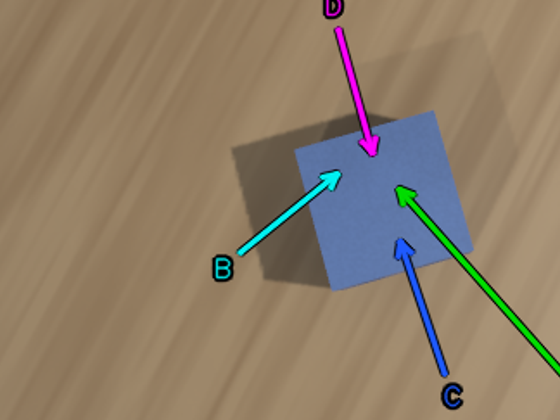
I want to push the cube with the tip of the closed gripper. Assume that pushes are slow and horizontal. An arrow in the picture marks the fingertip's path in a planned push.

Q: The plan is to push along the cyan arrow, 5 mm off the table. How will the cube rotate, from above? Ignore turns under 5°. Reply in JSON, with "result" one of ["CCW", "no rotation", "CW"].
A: {"result": "CW"}
